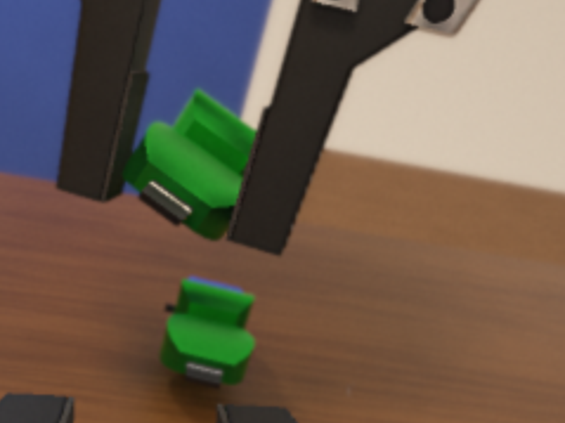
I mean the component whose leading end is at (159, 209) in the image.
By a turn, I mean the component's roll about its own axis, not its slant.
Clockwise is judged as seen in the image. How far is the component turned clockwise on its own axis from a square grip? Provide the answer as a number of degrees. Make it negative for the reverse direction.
20
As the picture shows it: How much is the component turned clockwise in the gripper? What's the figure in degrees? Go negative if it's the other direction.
20
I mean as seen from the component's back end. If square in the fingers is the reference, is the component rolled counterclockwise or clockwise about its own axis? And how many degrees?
20° counterclockwise
